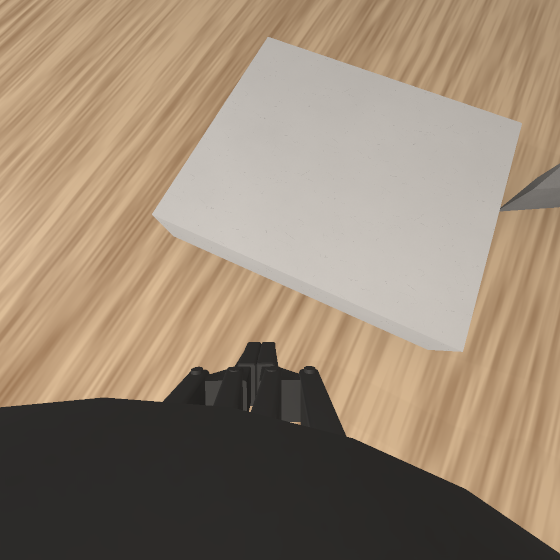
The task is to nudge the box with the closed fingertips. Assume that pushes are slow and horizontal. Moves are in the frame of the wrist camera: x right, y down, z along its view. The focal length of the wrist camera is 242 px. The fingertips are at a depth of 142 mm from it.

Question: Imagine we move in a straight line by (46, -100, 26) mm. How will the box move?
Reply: It slides along with almost no turn.

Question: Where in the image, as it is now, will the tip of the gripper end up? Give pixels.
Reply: (331, 201)

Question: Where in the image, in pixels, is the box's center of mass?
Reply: (341, 181)

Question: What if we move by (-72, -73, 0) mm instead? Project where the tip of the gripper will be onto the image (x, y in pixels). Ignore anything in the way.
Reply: (139, 232)

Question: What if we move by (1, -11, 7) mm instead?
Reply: (263, 337)

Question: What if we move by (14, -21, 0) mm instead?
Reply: (286, 322)
